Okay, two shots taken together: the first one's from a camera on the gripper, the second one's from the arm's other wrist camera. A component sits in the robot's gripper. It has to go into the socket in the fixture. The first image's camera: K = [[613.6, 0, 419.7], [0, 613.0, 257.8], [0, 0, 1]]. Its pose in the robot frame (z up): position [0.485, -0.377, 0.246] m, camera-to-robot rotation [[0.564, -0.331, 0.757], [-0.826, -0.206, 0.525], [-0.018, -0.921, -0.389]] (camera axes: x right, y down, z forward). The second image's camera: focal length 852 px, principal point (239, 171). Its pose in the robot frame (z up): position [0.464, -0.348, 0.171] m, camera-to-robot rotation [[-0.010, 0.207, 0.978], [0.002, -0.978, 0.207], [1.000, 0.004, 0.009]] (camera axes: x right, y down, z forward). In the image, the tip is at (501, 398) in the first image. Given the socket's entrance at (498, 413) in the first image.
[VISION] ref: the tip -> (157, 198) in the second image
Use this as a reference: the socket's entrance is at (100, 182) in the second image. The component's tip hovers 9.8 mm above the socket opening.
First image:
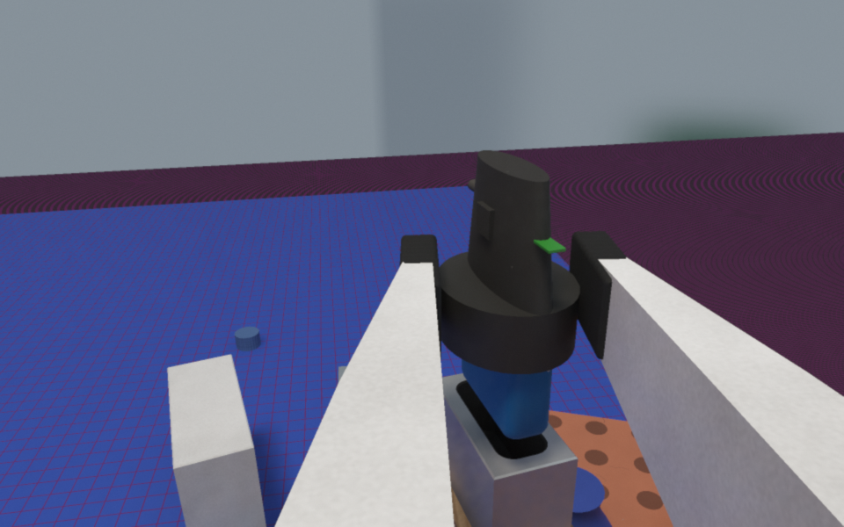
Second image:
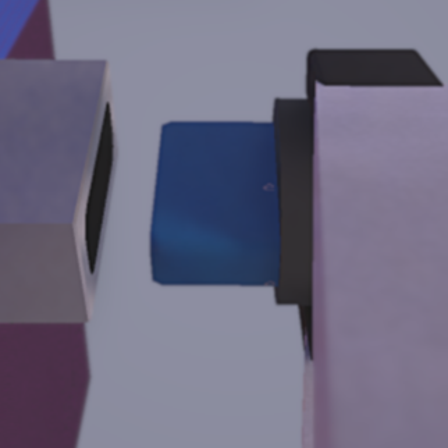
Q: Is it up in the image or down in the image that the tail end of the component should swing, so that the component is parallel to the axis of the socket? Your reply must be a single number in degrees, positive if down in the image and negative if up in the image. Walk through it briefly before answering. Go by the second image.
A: Tip at (157, 198)
20 mm back along its center line: (287, 199)
If it were straight, that would be at (287, 198)
The difference has a component of 0.1 px down in the image
At about 6.51 px/mm, that's 0.1 / 6.51 = 0.0 mm
Its tail end leans asin(0.0 / 20) = 0° that way
Answer: 0
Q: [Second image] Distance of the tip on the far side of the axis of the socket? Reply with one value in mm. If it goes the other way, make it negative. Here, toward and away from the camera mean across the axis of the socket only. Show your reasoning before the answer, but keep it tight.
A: The second image: tip at (157, 198), socket at (100, 182)
The first image: tip at (501, 398), socket at (498, 413)
Let g be the gap along the axis, d the offset away from the second image's camera, and s the offset downward in the second image
s ≈ 2.4 mm
In the second image it looks 8.6 mm out along the axis: 0.99 g + 0.15 d = 8.6
In the first image it looks 3.4 mm out along the axis: 0.8 g + 0.58 d - 0.16 s = 3.4
Solving: g = 9.7 mm, d = -6.9 mm
Answer: -6.9
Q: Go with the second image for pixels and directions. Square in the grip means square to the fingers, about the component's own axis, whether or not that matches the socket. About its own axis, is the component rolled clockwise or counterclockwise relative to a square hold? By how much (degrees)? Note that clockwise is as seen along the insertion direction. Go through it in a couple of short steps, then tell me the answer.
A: Across its tip, its midline runs from (155, 174) to (159, 221)
Square in the fingers, that would run from (156, 169) to (158, 226)
So it's rolled about 17° counterclockwise
Answer: 17° counterclockwise
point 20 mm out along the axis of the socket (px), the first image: (501, 344)
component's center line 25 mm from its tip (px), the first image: (505, 303)
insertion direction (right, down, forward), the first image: [0.02, 0.92, 0.39]
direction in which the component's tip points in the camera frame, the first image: [0.02, 0.92, 0.39]
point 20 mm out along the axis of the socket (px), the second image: (224, 183)
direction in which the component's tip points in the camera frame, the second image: [-1.00, 0.00, -0.01]
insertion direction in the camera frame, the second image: [-1.00, 0.00, -0.01]
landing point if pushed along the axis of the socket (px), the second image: (93, 198)
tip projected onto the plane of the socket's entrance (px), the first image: (499, 432)
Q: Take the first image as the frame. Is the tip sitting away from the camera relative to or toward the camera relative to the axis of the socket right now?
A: toward
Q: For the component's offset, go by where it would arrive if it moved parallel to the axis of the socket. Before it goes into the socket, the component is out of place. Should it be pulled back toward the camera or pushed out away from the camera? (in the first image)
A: Pushed out
